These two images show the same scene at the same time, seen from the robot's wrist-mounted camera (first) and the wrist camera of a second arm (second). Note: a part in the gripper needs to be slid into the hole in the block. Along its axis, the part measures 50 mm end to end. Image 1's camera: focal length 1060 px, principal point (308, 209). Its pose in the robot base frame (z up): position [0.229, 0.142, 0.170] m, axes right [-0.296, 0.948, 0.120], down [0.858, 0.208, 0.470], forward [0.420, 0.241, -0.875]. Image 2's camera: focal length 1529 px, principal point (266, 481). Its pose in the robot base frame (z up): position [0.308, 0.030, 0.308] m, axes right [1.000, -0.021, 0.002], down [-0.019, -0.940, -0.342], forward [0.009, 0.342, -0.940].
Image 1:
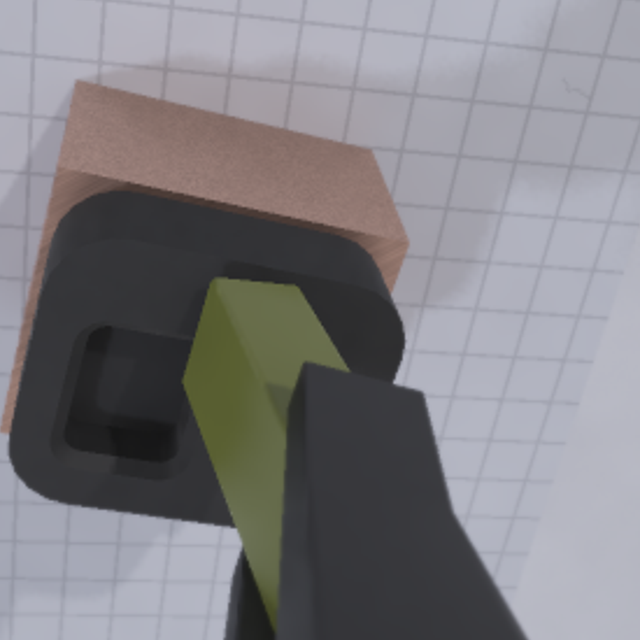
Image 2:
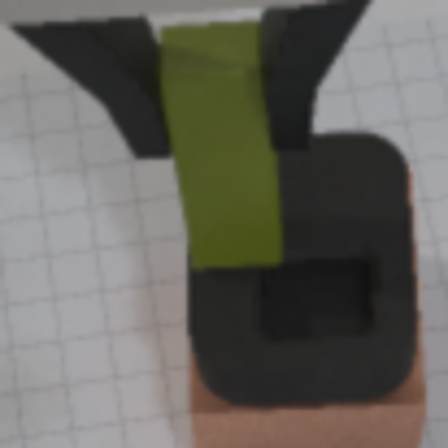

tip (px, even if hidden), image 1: (239, 332)
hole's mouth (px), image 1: (134, 404)
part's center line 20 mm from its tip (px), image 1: (282, 422)
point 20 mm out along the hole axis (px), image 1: (133, 498)
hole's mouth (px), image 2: (317, 293)
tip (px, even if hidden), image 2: (237, 242)
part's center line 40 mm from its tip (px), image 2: (216, 90)
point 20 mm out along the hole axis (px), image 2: (312, 241)
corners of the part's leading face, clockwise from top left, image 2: (197, 222), (277, 218), (278, 263), (197, 267)
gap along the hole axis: 1.2 mm
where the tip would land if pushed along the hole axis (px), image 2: (238, 245)
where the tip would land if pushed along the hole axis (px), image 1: (238, 328)
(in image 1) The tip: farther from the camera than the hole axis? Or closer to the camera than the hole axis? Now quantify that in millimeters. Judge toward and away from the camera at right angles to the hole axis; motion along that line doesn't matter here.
closer, 10.7 mm
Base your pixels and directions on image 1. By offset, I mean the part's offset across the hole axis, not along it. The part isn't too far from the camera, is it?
No, it isn't.
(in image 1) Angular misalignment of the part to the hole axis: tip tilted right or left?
left
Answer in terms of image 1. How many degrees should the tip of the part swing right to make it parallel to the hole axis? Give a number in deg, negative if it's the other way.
10
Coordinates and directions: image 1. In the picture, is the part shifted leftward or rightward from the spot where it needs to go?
It's shifted rightward.
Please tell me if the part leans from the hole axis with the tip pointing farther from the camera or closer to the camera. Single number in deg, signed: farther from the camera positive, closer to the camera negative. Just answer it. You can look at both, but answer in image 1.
-3
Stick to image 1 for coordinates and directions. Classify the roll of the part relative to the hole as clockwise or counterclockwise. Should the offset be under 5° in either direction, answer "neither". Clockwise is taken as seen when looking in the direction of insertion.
neither
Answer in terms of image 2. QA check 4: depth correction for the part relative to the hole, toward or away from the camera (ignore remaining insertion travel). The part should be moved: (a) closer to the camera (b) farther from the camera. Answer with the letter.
a
